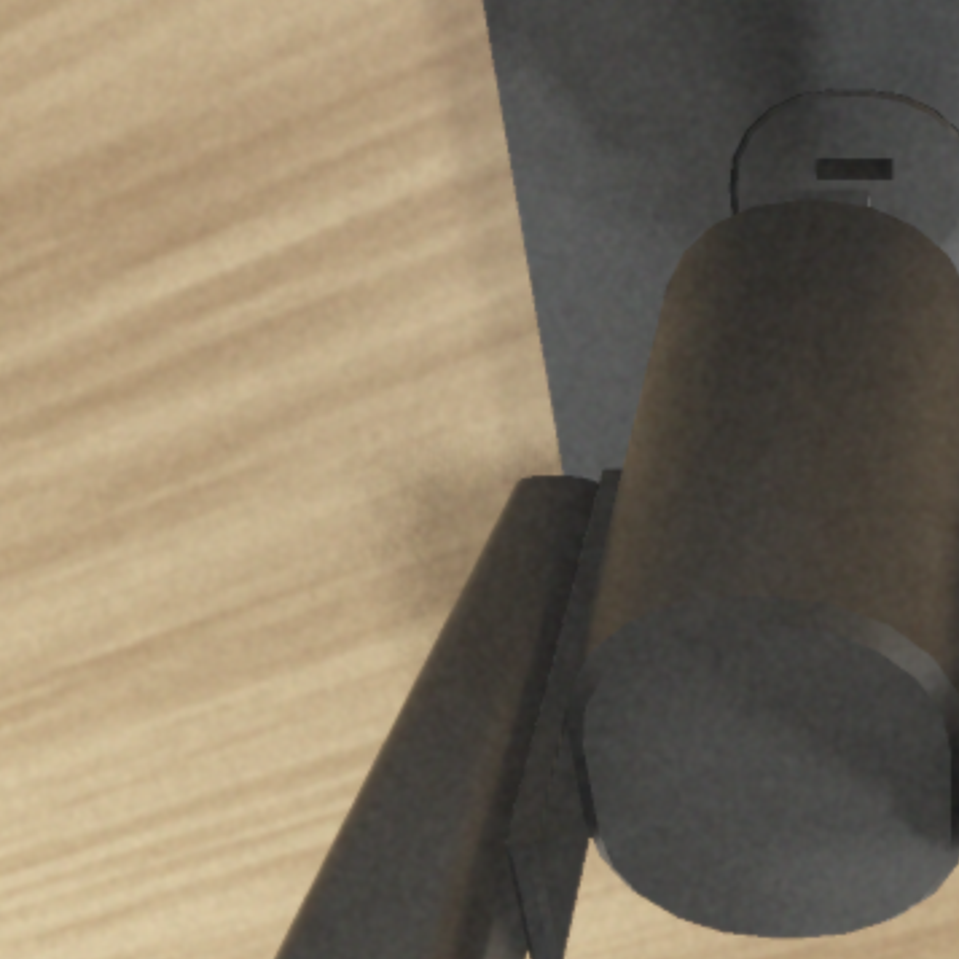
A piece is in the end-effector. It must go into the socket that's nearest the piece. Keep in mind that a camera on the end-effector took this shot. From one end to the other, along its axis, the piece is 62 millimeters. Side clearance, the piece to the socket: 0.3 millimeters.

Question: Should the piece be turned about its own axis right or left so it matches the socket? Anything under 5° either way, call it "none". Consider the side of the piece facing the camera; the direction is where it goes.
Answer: none

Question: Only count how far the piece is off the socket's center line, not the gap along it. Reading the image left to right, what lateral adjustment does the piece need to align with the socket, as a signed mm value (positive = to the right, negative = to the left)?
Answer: +1.6 mm

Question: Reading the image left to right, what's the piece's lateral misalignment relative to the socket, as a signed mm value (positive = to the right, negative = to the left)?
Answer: -1.6 mm

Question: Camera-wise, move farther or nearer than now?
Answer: Farther

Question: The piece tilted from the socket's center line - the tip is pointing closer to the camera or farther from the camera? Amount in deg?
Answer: 0.0°

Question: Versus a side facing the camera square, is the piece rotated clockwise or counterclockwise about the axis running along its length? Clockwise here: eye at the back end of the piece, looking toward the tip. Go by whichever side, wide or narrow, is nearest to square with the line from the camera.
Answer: Counterclockwise

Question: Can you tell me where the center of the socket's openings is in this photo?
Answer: [856, 229]

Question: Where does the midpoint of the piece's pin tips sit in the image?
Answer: [835, 259]

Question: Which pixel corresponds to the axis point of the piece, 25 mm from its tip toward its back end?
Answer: [814, 435]

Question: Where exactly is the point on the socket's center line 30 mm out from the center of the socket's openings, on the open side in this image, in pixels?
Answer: [835, 427]

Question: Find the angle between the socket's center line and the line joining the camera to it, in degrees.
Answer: 31.7

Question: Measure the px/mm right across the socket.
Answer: 10.9

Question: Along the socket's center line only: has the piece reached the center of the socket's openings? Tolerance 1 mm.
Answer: No

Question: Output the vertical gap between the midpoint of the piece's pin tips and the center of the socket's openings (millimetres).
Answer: 11.0

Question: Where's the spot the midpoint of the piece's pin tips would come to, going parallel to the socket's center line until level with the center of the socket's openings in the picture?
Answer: [843, 193]

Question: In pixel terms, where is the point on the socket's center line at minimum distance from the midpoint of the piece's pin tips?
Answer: [849, 296]
